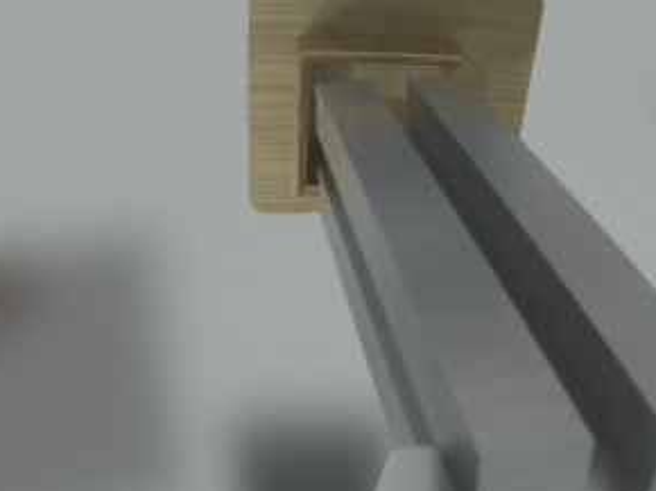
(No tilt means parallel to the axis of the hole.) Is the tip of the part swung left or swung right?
It's swung left.
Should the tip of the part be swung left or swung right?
It should be swung right.
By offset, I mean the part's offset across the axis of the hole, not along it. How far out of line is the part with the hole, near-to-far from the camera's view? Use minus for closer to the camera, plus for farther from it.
-2 mm
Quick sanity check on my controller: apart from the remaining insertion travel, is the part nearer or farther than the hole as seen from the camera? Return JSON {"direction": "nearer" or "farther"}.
{"direction": "nearer"}
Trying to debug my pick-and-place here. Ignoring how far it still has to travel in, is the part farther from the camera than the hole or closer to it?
Closer
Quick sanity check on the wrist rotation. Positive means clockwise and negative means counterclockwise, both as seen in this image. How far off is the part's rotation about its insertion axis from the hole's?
-3.0°
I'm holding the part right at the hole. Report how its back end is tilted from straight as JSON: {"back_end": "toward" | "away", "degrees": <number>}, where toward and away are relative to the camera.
{"back_end": "toward", "degrees": 3.6}
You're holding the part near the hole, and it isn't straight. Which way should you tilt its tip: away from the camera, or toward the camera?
toward
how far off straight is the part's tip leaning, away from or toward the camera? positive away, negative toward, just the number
+3.6°
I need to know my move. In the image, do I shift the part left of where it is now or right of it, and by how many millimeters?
Left of it, 2 mm
